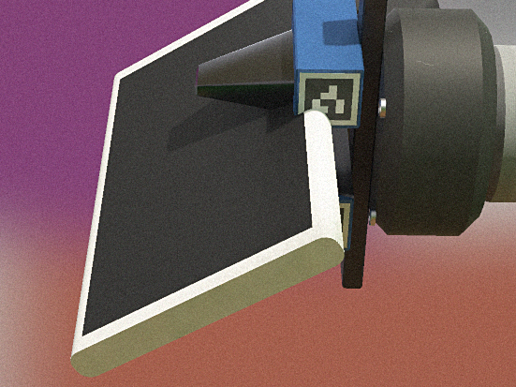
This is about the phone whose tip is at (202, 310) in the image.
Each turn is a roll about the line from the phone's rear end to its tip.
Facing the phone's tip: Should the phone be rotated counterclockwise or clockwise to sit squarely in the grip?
clockwise
